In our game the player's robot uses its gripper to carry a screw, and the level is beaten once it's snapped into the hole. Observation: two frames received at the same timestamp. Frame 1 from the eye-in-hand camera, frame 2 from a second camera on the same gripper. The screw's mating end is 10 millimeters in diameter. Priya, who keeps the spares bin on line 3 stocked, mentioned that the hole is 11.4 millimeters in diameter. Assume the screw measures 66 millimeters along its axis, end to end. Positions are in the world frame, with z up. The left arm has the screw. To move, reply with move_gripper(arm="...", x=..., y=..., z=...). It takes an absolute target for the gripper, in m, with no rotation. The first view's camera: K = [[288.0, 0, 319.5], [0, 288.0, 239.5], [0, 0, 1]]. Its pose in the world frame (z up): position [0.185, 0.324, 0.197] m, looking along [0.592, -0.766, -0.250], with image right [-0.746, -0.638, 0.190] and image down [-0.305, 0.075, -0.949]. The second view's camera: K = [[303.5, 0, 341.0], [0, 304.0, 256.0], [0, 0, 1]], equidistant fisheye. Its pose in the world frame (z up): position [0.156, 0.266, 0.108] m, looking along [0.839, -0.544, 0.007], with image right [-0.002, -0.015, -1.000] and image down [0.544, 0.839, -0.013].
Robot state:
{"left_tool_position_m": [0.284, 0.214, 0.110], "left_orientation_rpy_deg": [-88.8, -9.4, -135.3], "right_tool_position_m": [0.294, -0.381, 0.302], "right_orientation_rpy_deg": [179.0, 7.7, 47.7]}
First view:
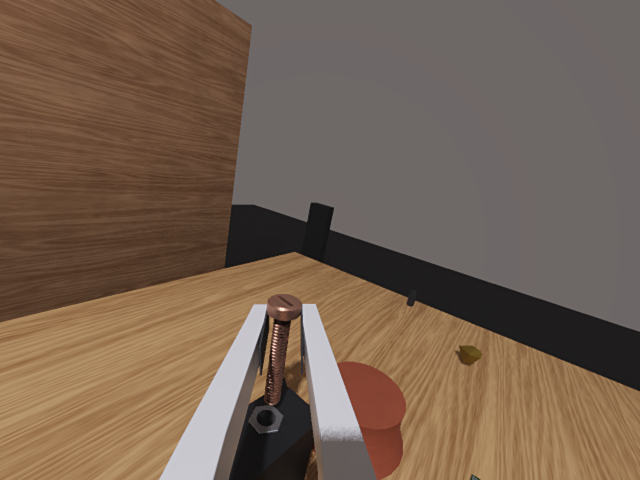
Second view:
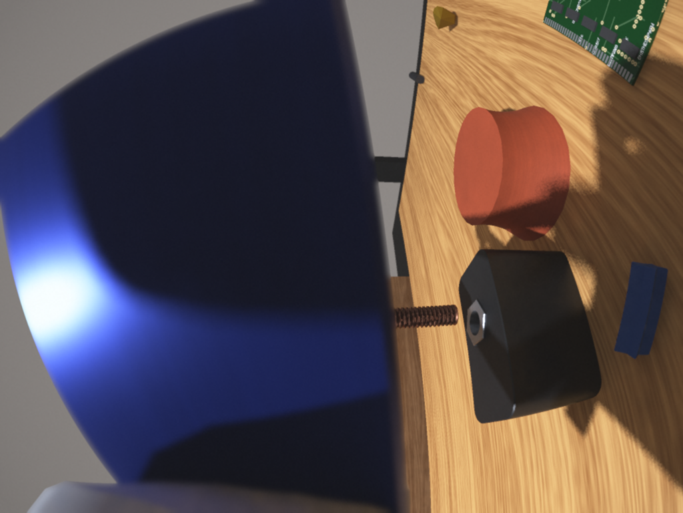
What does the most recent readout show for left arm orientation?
[-88.8, -9.4, -135.3]

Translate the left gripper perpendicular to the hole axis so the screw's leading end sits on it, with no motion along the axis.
move_gripper(arm="left", x=0.281, y=0.220, z=0.110)

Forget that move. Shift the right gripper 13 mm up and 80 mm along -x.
move_gripper(arm="right", x=0.214, y=-0.381, z=0.315)
